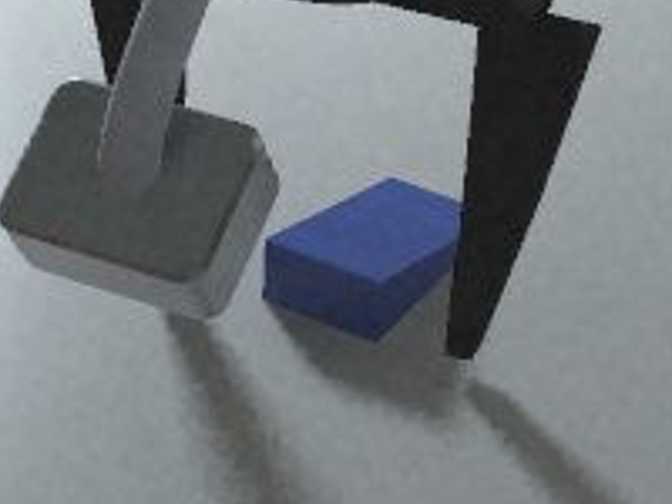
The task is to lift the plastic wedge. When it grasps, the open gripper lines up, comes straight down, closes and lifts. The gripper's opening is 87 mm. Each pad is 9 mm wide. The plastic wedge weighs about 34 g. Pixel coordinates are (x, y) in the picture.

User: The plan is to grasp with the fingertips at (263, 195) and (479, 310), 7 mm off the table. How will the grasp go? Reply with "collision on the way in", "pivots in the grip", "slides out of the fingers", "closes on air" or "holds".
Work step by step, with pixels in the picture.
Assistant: Way in: clear.
The fingers overlap it by 9 mm from their tips.
Width at the pads: 41 mm
Once gripped, the pads press on it about 10° from head-on.
Weight: about 34 g
Center of mass: (369, 254), 2 mm horizontally from the middle of where it's gripped
The pads can hold that.
Answer: holds
